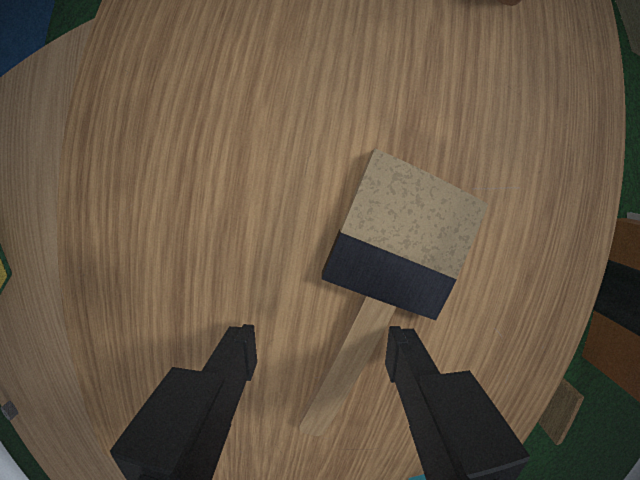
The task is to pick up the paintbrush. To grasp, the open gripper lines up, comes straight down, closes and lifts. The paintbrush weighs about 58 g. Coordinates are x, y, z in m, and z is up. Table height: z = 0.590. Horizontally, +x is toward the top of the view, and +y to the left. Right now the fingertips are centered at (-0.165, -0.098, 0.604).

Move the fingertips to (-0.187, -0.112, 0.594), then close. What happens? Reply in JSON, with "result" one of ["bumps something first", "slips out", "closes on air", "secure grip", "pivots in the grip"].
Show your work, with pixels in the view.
Open fingertips: (285, 367) and (401, 366)
Their height above the table: 0.004 m
Way in: clear.
The fingers overlap it by 0.008 m from their tips.
Width at the pads: 0.026 m
Once gripped, the pads press on it head-on.
Weight: about 58 g
Center of mass: (384, 288), 0.059 m horizontally from the middle of where it's gripped
The pads can hold that.
Answer: {"result": "secure grip"}

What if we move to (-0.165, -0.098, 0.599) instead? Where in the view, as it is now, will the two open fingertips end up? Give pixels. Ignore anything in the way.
(258, 339) and (384, 340)

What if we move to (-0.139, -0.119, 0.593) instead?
(293, 295) and (421, 294)
